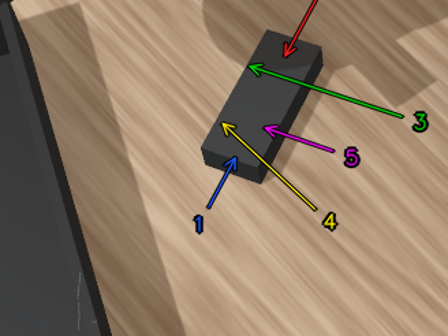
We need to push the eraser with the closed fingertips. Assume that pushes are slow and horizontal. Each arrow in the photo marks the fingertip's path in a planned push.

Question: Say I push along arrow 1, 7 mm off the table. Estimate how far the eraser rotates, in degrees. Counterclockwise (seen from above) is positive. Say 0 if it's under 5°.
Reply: 0
